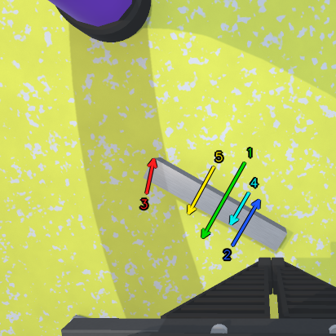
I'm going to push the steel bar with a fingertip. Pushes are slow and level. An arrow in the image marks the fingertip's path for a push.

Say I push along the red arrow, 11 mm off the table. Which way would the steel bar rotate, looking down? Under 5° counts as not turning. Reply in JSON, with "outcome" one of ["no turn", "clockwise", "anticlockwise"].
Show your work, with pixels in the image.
The push goes from (146, 192) to (153, 159).
In the image, it goes mostly up.
The center of mass is at (217, 204).
The push's line passes left of the center of mass.
Pushing up, left of the center of mass, turns it clockwise.
Answer: {"outcome": "clockwise"}
